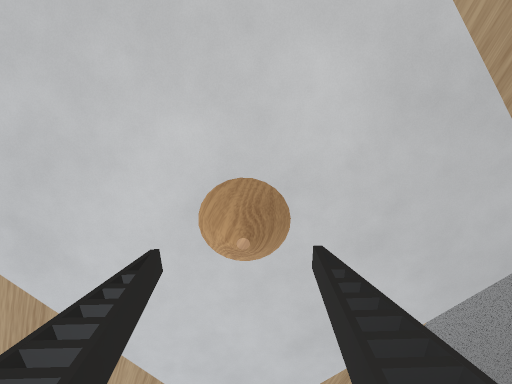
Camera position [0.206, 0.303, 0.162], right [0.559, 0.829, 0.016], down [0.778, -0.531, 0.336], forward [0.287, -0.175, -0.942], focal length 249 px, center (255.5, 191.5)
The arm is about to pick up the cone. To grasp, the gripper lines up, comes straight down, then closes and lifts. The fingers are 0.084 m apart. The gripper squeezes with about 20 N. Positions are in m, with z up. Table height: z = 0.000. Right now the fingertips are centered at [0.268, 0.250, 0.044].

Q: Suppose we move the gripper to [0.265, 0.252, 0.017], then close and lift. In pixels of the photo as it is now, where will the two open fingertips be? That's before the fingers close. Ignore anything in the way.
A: [173, 231] and [302, 228]

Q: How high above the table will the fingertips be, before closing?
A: 0.017 m

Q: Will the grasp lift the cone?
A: No

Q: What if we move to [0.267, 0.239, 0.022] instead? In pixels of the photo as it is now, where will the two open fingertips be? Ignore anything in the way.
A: [157, 246] and [288, 243]

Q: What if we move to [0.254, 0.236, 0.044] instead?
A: [123, 253] and [277, 250]
